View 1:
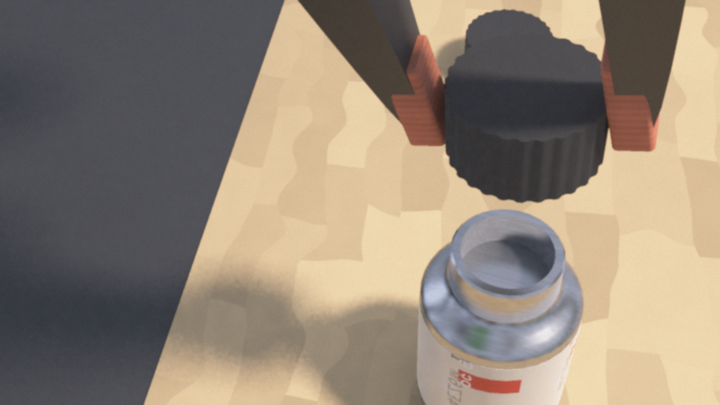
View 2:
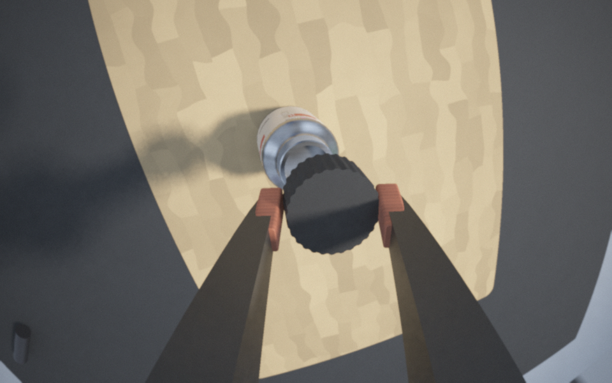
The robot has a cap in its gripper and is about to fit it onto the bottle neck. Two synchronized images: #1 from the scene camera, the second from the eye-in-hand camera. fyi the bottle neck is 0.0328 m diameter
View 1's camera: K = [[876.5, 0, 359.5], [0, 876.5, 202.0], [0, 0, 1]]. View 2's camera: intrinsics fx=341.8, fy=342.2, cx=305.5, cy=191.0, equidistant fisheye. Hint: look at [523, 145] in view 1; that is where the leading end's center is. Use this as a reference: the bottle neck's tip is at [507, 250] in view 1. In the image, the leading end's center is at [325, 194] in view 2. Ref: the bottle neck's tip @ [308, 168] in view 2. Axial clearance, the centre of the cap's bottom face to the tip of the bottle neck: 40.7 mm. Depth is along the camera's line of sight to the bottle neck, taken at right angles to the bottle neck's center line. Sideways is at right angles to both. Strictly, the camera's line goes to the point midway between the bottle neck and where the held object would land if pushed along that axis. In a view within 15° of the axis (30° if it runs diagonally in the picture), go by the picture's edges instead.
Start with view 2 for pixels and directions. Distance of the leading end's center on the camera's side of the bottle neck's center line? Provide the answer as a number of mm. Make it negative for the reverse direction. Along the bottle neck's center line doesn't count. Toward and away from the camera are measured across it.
1
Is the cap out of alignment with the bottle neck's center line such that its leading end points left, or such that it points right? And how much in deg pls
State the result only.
2.9° right
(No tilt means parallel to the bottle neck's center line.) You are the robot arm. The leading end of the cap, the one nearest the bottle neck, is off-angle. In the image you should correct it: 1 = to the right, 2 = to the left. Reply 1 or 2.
2
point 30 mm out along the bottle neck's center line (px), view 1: [518, 178]
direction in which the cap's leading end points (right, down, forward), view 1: [0.08, 0.67, 0.73]
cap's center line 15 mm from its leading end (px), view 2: [332, 208]
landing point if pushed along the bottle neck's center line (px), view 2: [307, 165]
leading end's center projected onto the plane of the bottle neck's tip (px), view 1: [508, 246]
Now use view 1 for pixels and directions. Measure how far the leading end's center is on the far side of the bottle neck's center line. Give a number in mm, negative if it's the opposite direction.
1
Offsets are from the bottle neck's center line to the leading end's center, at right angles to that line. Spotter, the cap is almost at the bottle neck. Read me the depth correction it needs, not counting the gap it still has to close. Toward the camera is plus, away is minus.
+1 mm
